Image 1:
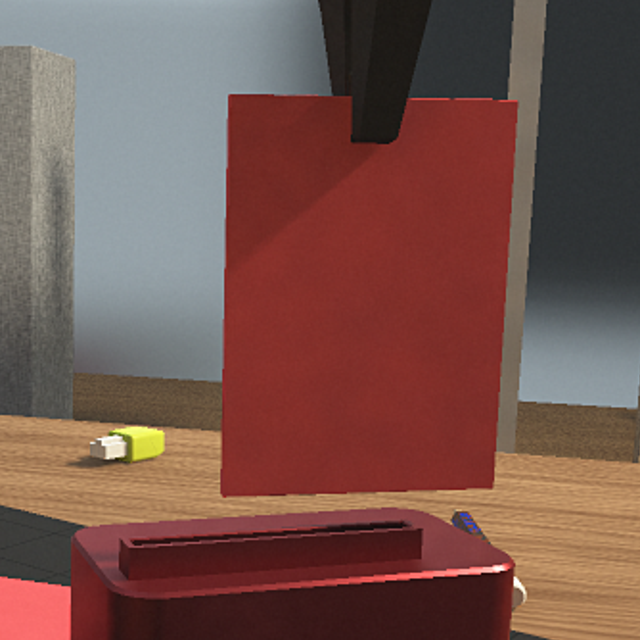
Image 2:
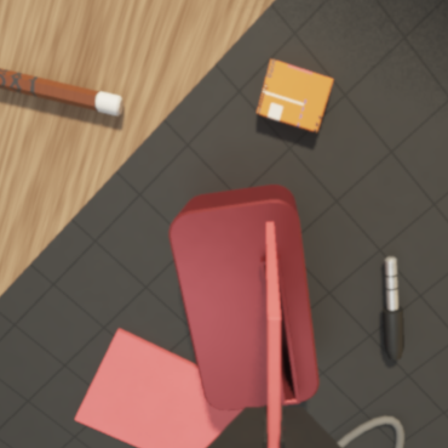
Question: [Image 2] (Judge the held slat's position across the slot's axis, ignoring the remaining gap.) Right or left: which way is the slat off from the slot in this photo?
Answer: It's off to the left.
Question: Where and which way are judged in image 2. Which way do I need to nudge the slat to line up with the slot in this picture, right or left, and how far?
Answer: Right, 4.8 mm
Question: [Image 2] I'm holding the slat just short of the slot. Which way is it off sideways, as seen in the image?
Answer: Left.
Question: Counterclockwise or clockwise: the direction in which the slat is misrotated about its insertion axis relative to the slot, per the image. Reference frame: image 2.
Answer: clockwise
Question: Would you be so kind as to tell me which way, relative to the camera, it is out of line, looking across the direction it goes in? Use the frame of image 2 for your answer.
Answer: Toward the camera
